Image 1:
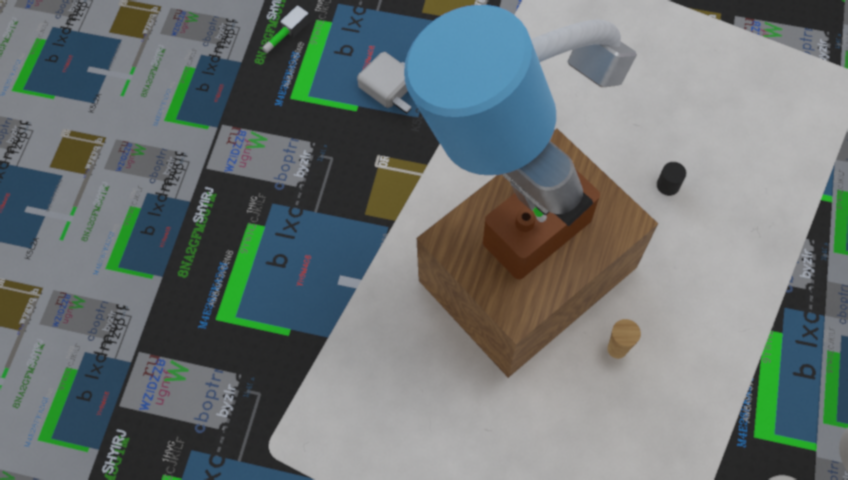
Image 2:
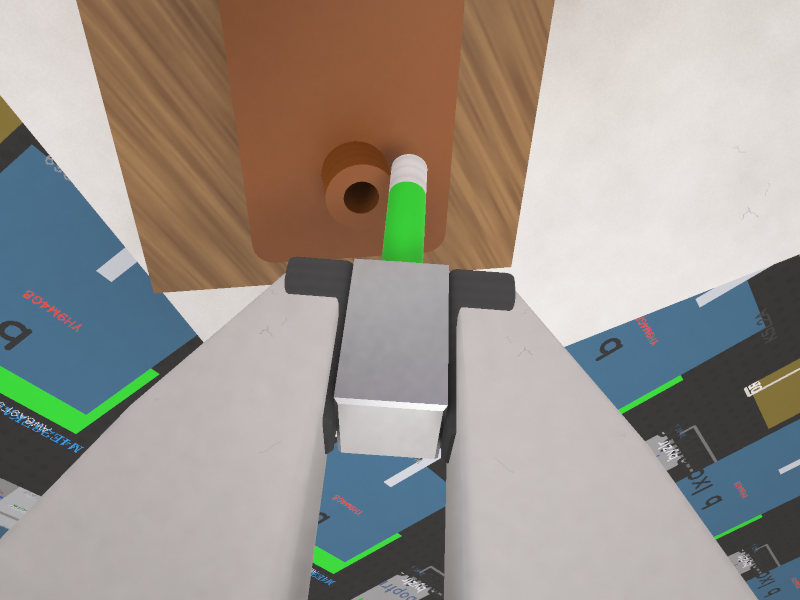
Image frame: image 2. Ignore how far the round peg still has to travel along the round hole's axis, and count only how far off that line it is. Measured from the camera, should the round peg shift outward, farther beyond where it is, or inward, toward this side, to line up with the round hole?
Outward

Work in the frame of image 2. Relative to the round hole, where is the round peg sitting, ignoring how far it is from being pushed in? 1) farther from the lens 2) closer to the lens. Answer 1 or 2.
2

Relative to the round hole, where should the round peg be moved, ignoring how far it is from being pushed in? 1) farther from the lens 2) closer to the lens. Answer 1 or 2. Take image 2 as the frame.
1

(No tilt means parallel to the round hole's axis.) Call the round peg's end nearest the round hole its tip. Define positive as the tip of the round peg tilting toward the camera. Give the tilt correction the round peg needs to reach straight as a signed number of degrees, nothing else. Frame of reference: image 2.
-9

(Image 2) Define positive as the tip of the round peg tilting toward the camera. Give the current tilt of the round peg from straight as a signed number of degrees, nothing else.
9

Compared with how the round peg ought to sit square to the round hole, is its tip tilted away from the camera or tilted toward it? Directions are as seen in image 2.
Toward it

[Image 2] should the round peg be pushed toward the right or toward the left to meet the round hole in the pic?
toward the left

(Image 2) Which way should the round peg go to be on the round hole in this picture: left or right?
left

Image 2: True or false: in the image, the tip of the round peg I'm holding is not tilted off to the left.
True

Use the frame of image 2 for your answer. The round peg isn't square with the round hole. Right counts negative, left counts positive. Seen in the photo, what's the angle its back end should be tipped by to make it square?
-16°
